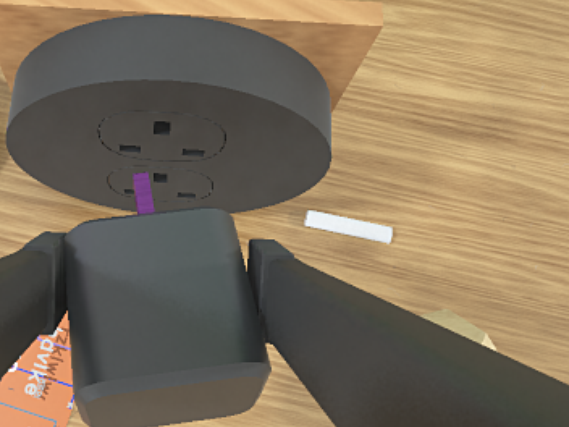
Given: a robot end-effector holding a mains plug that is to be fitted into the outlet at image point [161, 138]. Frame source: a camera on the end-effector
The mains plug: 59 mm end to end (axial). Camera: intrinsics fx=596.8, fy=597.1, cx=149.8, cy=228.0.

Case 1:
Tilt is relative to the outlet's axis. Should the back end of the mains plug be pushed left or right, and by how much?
Left, 11.3°

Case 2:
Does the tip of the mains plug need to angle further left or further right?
Further right

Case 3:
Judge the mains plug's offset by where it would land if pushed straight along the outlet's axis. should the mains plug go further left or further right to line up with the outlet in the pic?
further right

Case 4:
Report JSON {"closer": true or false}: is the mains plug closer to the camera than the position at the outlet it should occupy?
{"closer": true}

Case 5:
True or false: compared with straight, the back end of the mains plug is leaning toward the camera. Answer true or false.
true
